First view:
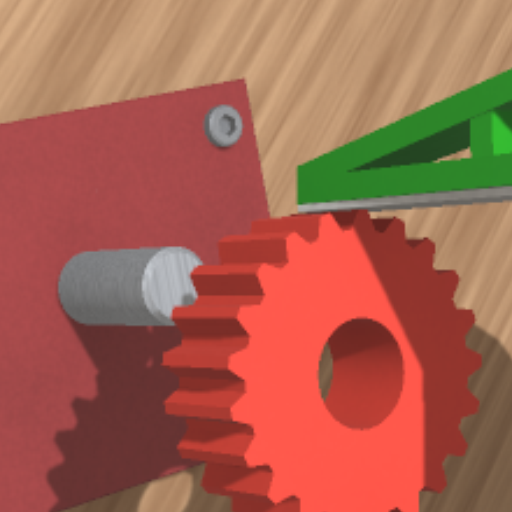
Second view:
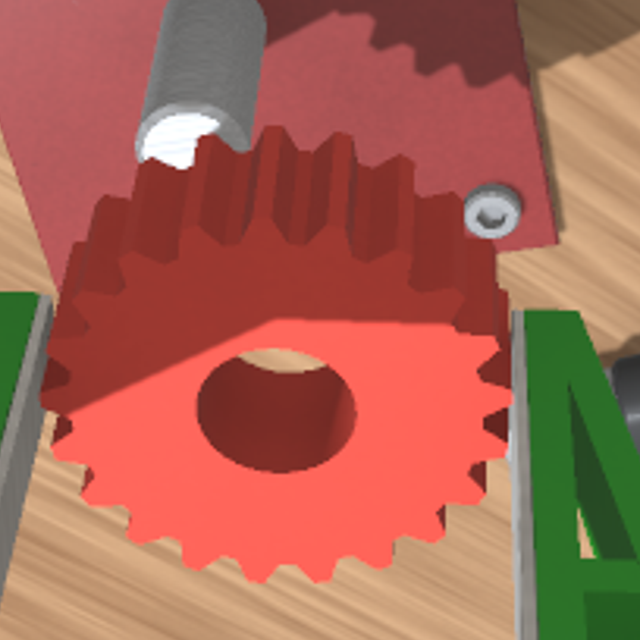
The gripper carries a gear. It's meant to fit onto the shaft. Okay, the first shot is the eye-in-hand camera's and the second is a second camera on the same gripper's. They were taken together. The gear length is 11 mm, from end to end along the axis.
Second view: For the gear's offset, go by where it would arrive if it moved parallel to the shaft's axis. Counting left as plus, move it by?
8.6 mm
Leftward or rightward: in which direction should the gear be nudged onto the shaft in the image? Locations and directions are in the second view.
Leftward
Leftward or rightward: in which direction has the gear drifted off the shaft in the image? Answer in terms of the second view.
Rightward
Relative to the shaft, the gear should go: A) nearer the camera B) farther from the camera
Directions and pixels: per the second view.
B
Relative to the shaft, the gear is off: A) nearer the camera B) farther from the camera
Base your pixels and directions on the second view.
A
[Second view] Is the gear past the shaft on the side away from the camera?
No
